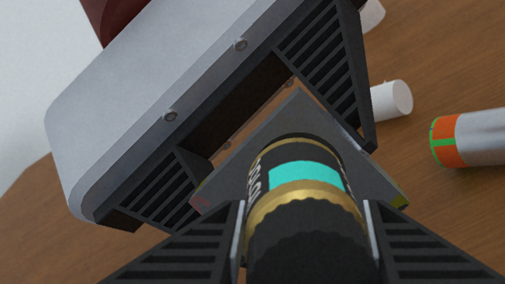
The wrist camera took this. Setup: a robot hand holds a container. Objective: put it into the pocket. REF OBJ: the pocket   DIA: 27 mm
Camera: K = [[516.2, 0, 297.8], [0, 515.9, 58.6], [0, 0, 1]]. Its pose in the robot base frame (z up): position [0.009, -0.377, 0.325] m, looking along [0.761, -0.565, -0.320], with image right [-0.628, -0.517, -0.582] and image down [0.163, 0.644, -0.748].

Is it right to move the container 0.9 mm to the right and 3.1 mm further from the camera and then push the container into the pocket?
No. Tilt the container's back end 4.9 degrees to the left and 8.0 degrees nearer to the camera, pivoting on its leading end. Then make that move, and guide it straight in.
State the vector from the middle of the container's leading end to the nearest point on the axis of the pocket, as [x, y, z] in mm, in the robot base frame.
[0.1, 1.5, -2.8]
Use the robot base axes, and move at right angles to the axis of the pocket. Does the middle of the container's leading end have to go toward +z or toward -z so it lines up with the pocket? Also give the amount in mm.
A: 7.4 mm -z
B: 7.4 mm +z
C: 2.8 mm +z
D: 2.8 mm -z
D
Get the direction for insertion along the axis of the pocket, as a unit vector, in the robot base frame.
[0.75, -0.61, -0.28]
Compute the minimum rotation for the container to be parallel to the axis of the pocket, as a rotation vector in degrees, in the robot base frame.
[6, 7, 1]
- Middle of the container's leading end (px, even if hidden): (295, 180)
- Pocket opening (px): (298, 179)
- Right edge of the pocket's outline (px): (346, 180)
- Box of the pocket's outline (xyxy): [251, 132, 346, 225]
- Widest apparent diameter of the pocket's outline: 95 px
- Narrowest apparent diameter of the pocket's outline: 93 px
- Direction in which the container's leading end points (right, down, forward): [-0.08, -0.20, 0.98]
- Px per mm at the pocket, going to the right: 3.5
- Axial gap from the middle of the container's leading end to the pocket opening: 11.6 mm
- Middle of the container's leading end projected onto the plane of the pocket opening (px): (295, 168)
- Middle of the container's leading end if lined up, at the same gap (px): (298, 192)
